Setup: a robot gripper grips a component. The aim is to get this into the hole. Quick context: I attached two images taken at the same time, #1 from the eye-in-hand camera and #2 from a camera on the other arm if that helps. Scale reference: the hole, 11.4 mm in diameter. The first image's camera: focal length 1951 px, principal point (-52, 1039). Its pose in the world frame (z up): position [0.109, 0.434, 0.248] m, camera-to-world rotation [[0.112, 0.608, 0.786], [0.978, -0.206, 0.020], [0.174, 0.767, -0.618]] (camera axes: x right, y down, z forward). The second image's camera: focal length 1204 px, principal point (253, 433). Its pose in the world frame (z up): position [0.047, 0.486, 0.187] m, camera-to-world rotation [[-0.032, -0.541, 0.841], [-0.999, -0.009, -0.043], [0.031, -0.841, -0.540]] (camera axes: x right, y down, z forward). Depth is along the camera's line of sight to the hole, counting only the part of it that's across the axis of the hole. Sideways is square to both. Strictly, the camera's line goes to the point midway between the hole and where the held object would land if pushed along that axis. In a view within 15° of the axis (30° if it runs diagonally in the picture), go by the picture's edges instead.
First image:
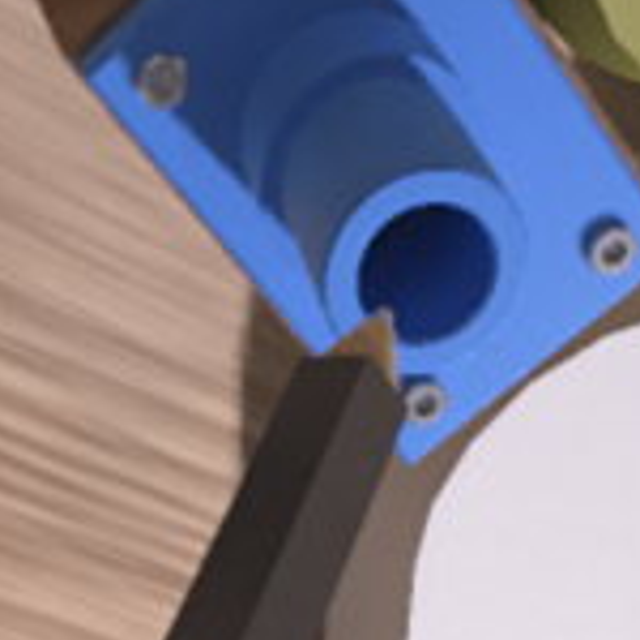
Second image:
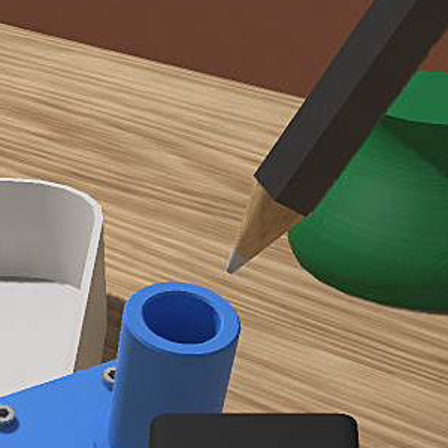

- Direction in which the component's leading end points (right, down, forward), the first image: [0.36, -0.73, 0.59]
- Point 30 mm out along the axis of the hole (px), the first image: (505, 425)
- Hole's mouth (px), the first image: (425, 274)

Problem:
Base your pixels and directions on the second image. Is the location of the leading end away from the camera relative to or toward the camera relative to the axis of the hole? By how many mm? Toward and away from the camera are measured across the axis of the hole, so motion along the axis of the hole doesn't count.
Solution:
Toward, 0.7 mm

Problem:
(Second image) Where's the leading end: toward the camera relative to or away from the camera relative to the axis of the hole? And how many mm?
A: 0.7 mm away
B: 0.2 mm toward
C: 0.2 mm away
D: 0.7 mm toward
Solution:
D
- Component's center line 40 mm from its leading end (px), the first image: (248, 619)
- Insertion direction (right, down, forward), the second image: [-0.18, 0.71, 0.68]

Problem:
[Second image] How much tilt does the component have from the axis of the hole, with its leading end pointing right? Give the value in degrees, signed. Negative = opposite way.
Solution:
-22
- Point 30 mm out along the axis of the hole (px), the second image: (215, 135)
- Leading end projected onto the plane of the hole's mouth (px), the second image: (217, 326)

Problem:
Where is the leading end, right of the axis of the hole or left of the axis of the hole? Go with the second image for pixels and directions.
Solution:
Right
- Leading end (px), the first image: (384, 314)
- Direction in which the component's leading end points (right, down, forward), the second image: [-0.54, 0.68, 0.49]

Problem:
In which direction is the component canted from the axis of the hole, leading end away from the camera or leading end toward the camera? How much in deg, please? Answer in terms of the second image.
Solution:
Toward, 10°

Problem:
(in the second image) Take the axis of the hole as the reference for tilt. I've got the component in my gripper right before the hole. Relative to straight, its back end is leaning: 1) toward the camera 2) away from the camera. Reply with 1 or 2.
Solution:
2
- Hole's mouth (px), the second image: (182, 316)
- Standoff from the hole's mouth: 10.0 mm
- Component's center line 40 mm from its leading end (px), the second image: (402, 27)
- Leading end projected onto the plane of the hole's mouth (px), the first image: (363, 268)
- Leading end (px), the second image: (229, 271)

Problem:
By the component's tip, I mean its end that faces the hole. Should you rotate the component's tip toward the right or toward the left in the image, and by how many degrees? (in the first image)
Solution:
Toward the left, 23°

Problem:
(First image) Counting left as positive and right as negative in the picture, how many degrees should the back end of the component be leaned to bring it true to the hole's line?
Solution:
-23°
